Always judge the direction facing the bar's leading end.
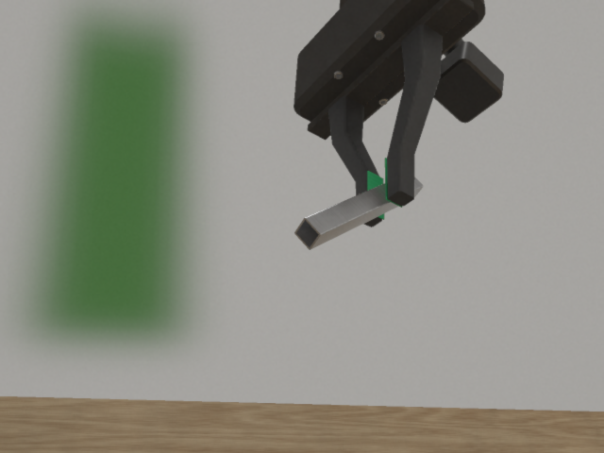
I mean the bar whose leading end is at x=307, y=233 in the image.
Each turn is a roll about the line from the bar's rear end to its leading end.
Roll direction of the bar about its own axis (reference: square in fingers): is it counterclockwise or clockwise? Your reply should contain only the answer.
Counterclockwise
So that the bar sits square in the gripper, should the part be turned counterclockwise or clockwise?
Clockwise
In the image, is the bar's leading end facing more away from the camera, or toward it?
Toward
